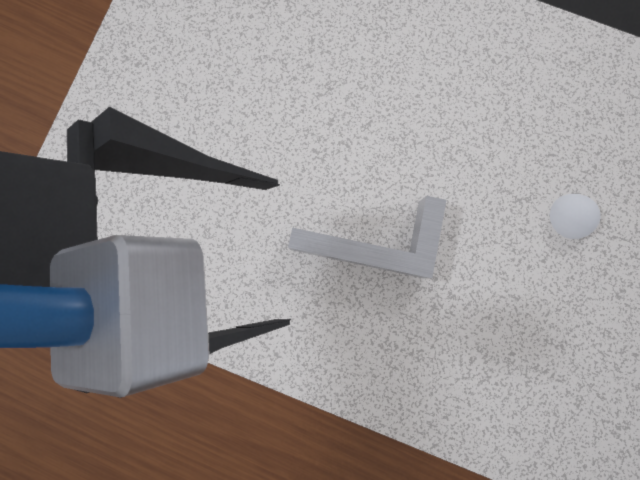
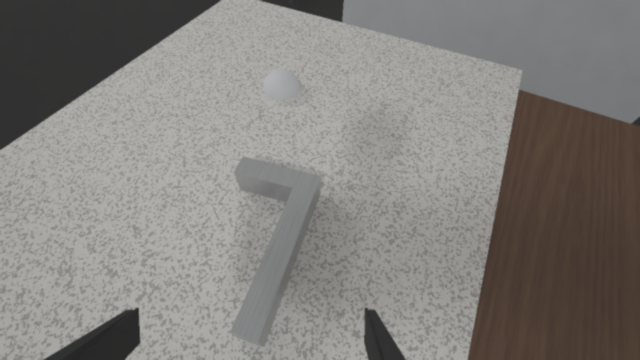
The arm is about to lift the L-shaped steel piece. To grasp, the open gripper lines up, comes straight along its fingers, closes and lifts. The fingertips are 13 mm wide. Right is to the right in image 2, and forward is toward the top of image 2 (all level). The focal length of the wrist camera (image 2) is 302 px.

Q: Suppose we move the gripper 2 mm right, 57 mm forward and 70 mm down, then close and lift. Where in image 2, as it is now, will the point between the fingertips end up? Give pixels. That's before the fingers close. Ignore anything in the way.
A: (285, 248)

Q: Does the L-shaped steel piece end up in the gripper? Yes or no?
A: Yes

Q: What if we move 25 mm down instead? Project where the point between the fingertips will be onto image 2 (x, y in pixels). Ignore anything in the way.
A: (262, 335)

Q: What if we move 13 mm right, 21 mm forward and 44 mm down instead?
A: (297, 295)
